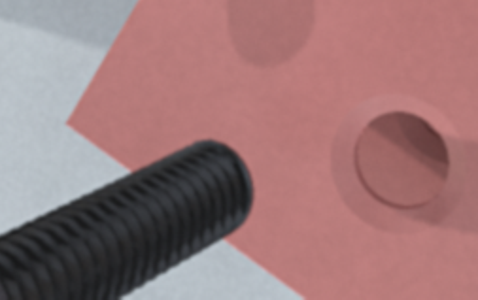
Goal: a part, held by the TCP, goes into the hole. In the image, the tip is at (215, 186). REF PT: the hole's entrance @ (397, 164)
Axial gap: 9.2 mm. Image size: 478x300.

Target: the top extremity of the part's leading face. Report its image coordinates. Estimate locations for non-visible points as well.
(215, 139)
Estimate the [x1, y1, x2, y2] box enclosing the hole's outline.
[350, 114, 446, 213]
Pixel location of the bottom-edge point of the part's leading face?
(215, 233)
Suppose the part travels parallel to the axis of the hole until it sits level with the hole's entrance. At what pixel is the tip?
(263, 147)
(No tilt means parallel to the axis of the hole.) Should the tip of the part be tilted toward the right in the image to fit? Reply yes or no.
no
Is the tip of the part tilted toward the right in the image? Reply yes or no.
yes
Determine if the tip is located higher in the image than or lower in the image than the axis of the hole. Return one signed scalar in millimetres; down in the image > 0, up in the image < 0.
-0.7
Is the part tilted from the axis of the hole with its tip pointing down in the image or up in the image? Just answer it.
Down
